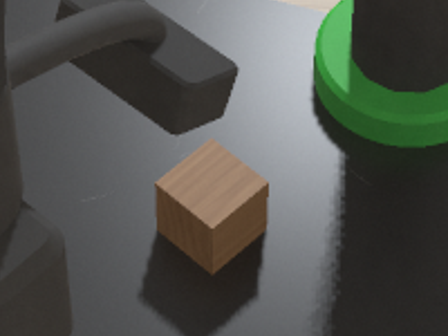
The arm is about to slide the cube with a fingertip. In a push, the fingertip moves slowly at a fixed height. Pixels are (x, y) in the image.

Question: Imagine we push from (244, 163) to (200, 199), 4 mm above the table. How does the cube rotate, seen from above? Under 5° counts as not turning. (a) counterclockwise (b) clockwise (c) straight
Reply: a
